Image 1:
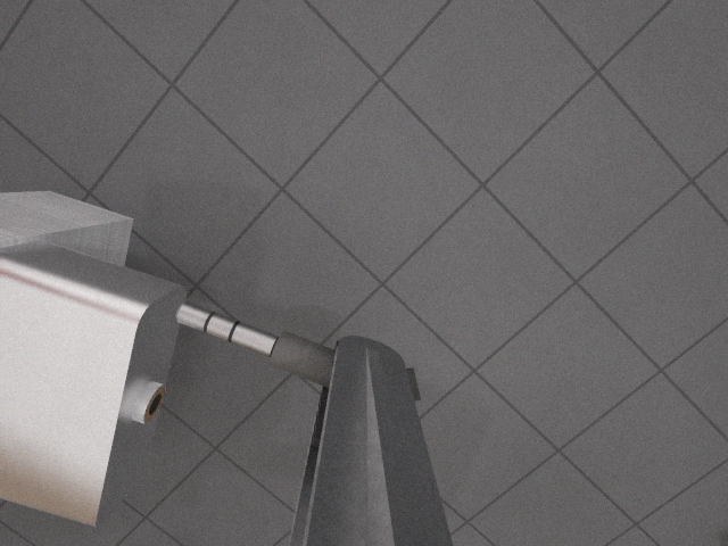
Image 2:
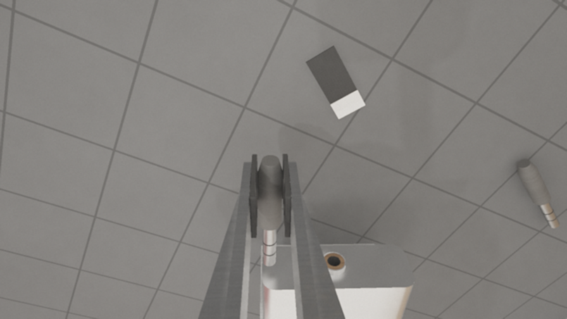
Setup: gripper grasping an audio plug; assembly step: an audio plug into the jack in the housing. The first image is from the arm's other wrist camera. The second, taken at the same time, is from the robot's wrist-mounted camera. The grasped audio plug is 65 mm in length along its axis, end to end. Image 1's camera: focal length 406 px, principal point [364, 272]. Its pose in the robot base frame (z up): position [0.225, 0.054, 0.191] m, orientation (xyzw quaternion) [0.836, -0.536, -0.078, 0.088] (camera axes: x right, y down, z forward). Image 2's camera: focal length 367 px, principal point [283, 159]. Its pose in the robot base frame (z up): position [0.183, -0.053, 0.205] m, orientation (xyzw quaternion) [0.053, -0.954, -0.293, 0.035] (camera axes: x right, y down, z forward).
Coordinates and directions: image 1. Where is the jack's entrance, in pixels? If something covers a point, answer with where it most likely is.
[155, 404]
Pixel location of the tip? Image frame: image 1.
[180, 310]
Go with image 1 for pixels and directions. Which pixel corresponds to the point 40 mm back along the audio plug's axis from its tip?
[310, 360]
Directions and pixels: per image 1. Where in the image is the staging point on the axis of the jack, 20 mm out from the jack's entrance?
[217, 423]
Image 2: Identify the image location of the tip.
[269, 261]
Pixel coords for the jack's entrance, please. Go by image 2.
[333, 261]
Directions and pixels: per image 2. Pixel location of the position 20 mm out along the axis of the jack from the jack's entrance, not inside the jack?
[337, 232]
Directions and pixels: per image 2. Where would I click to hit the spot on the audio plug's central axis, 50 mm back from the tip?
[270, 189]
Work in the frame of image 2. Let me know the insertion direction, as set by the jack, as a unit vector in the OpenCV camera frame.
[-0.02, 0.83, 0.56]
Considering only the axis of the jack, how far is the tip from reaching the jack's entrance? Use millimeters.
1 mm
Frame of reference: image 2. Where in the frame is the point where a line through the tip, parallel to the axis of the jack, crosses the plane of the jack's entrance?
[269, 263]
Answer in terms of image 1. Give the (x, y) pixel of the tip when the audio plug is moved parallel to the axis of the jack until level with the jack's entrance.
[176, 309]
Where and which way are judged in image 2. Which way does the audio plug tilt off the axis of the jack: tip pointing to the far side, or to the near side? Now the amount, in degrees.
Far side, 5°
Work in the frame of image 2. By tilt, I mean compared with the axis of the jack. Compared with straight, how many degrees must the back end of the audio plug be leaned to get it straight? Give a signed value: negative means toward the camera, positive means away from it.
+5°
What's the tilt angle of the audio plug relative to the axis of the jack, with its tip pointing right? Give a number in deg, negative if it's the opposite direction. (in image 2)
-1
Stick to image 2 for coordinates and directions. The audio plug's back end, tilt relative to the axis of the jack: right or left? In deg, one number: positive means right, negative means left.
1
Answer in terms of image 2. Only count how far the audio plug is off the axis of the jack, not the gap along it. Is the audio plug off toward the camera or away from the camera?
toward the camera
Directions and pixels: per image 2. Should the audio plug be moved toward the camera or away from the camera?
away from the camera
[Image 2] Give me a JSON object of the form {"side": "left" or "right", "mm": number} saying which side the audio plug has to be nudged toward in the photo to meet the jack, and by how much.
{"side": "right", "mm": 32}
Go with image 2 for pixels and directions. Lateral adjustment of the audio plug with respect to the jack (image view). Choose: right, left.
Right
